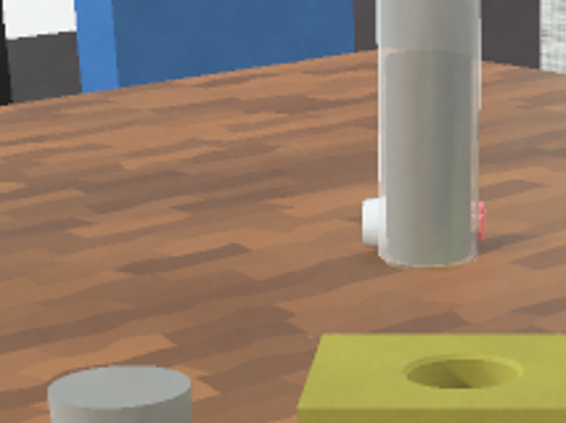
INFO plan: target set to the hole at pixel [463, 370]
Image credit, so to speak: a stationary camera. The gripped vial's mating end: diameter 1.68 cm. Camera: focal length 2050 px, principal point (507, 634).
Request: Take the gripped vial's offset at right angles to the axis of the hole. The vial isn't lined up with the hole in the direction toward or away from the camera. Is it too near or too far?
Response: Too far
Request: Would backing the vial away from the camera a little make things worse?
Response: Yes
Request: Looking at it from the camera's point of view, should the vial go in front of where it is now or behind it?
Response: front
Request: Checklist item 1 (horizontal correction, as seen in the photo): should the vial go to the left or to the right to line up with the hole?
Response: Right
